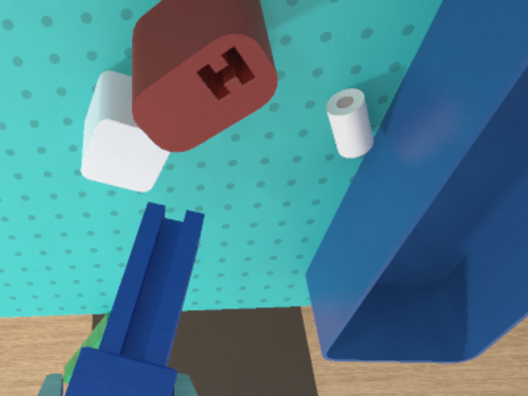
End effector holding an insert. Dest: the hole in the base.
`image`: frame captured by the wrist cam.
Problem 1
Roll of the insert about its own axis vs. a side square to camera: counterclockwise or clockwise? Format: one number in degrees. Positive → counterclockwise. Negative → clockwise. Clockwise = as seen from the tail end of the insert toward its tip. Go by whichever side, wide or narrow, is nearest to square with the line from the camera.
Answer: 6
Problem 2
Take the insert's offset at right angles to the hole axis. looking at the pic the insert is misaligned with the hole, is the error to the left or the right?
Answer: to the left
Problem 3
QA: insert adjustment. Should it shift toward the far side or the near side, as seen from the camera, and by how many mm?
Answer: Far side, 12.3 mm
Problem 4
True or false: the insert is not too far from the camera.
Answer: True
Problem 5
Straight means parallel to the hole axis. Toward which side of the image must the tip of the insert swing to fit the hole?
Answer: Left
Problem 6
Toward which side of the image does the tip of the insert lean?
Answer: Right
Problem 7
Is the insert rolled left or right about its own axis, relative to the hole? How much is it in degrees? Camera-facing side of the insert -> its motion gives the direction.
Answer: Right, 40 degrees
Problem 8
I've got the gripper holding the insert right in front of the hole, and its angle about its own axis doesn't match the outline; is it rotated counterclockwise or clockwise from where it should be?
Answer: It's rotated 40° clockwise from where it should be.
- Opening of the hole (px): [226, 75]
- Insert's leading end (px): [173, 226]
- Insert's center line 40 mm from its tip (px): [133, 362]
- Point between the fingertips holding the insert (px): [117, 377]
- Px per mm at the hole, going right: 3.0
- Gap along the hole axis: 76.3 mm
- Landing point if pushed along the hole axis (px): [164, 53]
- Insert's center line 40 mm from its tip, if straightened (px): [181, 364]
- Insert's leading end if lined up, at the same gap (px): [252, 246]
